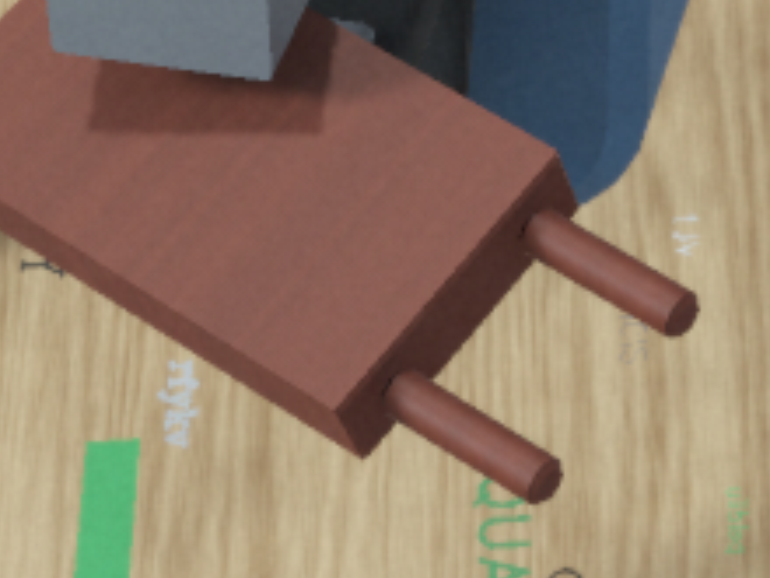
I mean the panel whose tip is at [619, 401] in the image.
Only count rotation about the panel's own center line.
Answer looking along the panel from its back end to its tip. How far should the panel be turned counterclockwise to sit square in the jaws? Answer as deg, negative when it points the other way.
24
